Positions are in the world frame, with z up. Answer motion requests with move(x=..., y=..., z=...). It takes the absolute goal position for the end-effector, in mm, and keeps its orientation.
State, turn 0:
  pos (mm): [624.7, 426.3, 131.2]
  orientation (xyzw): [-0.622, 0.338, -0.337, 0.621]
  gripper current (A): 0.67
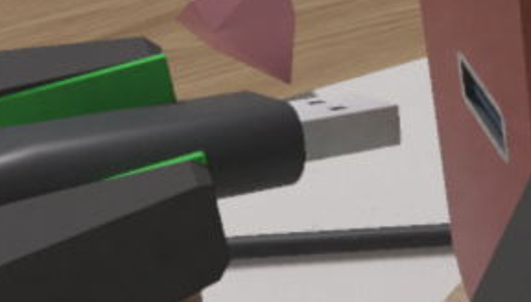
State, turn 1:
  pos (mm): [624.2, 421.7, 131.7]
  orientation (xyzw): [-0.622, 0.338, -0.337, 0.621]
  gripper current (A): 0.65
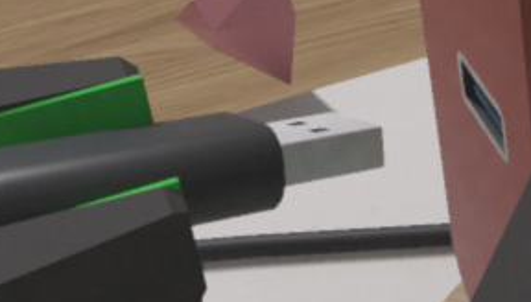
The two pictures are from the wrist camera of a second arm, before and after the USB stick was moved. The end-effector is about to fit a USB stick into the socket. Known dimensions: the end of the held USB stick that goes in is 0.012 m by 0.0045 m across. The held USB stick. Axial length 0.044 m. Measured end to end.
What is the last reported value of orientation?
[-0.622, 0.338, -0.337, 0.621]

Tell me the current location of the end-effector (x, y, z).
[624.2, 421.7, 131.7]

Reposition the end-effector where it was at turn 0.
move(x=624.7, y=426.3, z=131.2)
